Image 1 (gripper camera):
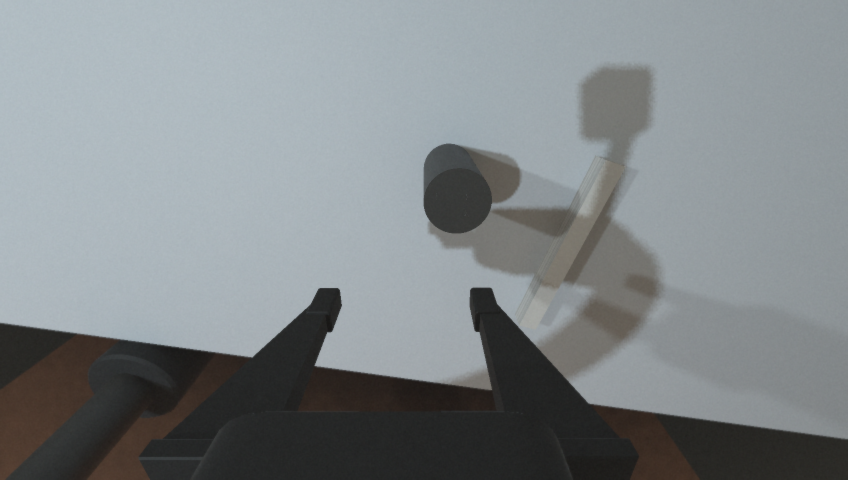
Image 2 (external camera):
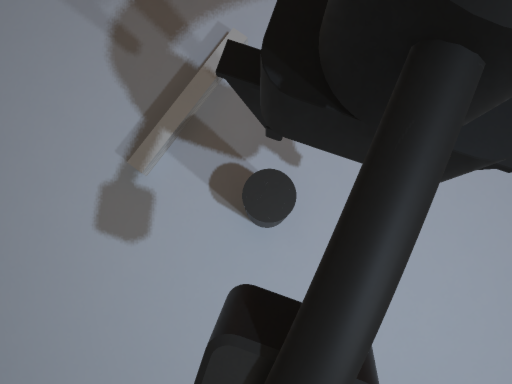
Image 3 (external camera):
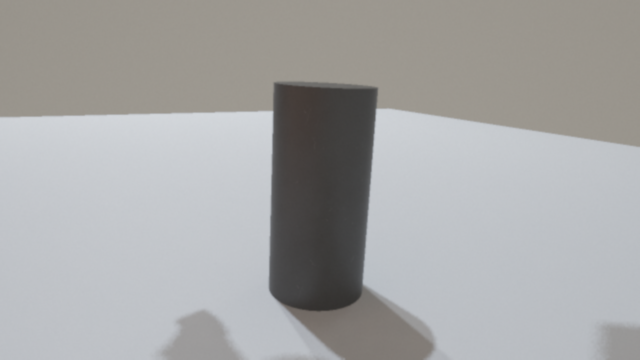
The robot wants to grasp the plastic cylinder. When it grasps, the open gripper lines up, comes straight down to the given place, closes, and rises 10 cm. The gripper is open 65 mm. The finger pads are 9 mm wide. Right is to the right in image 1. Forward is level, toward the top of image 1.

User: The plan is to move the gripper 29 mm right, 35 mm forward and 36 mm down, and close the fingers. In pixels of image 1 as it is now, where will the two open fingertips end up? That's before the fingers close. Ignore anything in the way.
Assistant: [401, 207] and [517, 207]

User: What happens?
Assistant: The fingers miss it, and close on air.

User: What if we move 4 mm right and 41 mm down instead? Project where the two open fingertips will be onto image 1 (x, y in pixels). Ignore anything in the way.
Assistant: [363, 259] and [468, 258]

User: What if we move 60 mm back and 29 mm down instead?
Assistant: [360, 349] and [459, 349]

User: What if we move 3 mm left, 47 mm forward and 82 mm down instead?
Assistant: [357, 168] and [454, 168]

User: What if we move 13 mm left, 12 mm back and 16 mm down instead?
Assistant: [327, 299] and [442, 298]
